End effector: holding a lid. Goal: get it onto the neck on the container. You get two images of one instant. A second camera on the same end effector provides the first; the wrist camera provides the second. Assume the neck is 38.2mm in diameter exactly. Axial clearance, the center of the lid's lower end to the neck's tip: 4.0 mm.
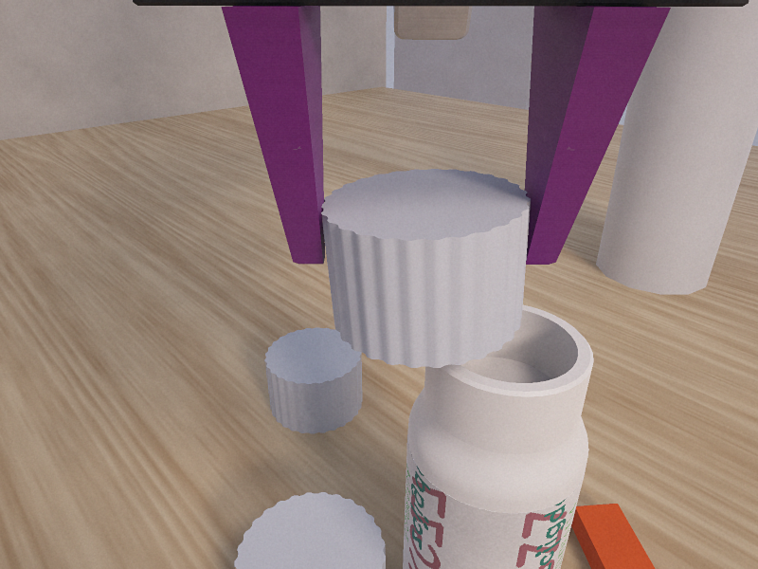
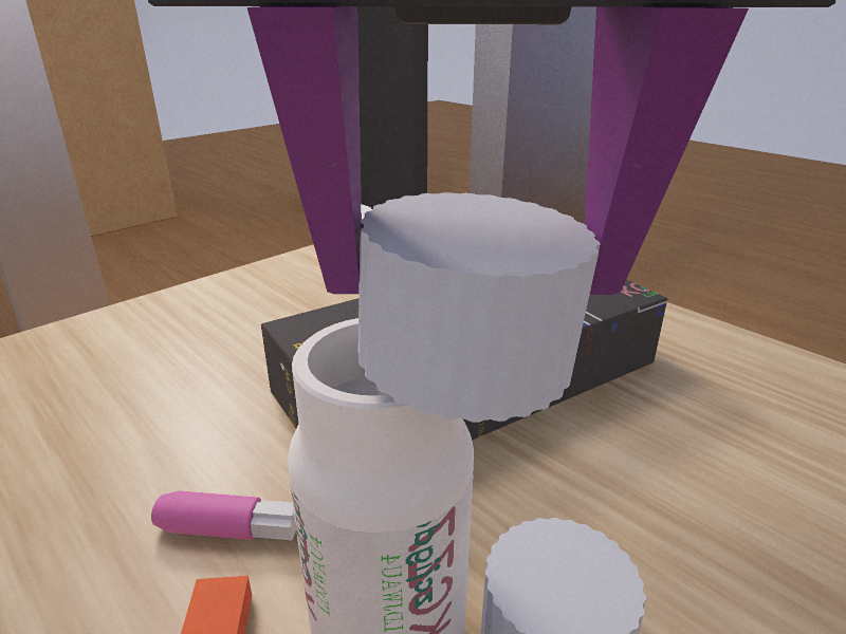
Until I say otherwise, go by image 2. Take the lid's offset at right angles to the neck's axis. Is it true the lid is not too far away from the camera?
Yes
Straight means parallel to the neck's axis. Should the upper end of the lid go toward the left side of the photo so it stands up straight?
Yes
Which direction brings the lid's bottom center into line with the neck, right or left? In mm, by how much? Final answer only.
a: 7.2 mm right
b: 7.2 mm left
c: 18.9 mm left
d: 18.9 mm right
c
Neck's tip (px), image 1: (508, 340)
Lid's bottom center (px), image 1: (426, 311)
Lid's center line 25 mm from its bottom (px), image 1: (423, 214)
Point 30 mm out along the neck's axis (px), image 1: (524, 221)
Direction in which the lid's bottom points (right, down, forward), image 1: [0.06, 0.88, 0.47]
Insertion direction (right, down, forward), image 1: [0.00, 0.88, 0.47]
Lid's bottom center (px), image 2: (464, 355)
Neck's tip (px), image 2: (377, 354)
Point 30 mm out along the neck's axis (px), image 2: (372, 228)
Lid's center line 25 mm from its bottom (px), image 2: (477, 245)
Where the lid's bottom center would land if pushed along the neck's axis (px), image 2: (463, 371)
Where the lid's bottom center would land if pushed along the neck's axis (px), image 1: (425, 325)
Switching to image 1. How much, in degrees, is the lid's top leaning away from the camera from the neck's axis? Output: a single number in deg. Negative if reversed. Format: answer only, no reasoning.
-1
